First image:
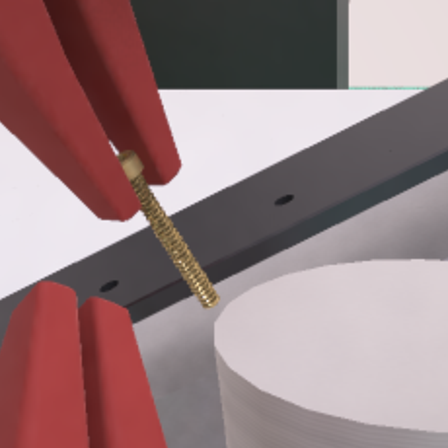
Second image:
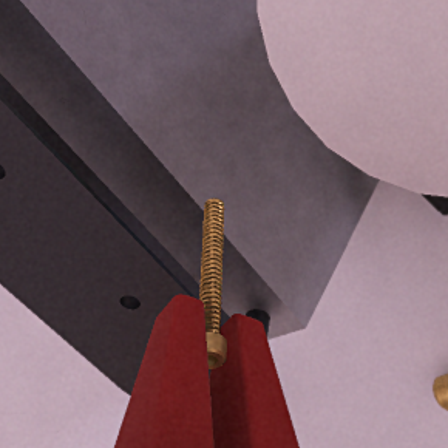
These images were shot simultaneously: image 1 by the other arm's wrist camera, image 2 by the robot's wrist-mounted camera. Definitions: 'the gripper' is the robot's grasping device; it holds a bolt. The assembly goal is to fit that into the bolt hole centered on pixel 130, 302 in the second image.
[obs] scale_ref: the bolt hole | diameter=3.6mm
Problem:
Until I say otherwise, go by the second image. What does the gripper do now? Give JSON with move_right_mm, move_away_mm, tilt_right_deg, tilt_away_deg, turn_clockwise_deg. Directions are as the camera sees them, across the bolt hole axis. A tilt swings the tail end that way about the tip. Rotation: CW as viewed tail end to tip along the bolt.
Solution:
{"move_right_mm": -9.0, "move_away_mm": 28.3, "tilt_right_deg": -7, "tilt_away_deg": -2, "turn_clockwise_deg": 0}
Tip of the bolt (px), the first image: (211, 303)
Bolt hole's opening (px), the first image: (109, 286)
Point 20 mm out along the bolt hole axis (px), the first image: (58, 185)
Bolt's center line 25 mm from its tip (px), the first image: (125, 168)
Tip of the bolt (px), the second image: (214, 204)
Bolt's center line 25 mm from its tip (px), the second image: (208, 348)
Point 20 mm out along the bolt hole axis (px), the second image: (102, 400)
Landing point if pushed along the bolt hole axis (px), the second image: (215, 198)
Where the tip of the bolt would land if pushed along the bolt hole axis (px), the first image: (215, 309)
